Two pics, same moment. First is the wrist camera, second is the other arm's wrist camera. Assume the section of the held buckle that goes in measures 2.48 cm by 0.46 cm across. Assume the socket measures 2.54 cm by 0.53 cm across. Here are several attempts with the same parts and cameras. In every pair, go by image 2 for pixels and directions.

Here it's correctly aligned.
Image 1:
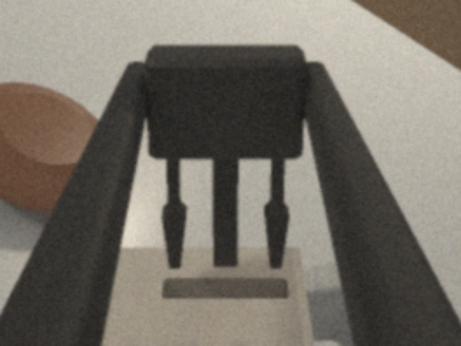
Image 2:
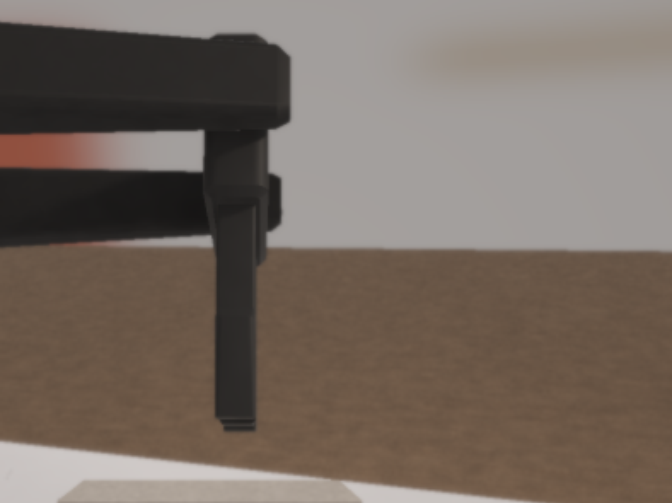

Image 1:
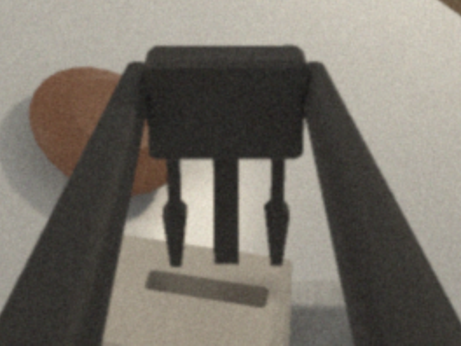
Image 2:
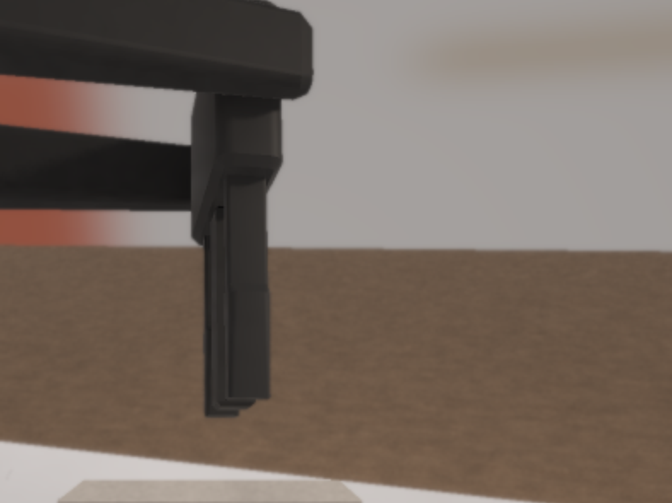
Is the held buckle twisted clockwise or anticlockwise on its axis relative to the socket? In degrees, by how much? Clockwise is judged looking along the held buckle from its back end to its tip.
11° anticlockwise
